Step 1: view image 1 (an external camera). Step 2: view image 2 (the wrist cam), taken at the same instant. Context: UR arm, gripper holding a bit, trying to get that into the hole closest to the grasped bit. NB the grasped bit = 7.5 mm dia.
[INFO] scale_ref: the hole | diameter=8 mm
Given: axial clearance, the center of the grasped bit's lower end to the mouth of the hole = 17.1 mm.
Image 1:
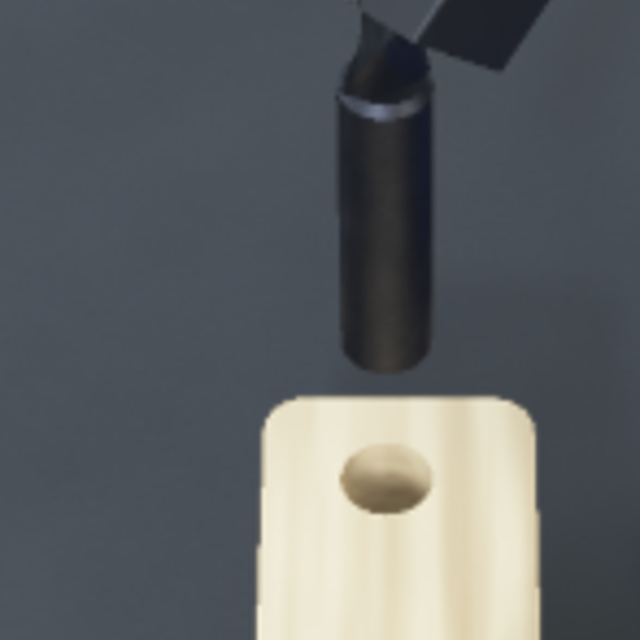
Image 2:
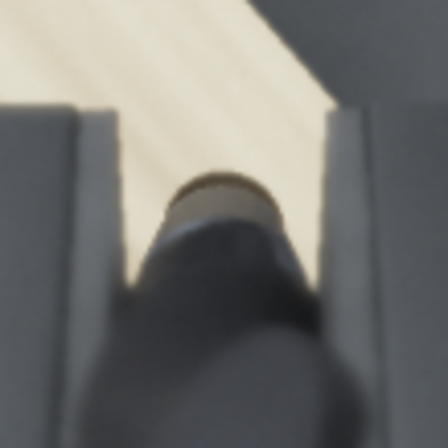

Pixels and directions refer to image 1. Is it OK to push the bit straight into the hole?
Yes. It's lined up and straight, so guide it straight in.
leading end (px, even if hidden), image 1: x=386, y=346
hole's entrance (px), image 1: x=386, y=478
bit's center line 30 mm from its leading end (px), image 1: x=385, y=84
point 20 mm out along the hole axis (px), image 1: x=385, y=322
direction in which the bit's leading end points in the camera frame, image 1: [0.00, 0.67, 0.74]
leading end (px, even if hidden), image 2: x=221, y=253
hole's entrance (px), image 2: x=223, y=233
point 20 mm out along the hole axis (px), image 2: x=223, y=257
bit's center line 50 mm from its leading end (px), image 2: x=221, y=374
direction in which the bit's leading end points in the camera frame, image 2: [0.00, -0.15, 0.99]
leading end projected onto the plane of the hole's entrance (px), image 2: x=221, y=233
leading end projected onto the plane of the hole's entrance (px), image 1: x=387, y=479
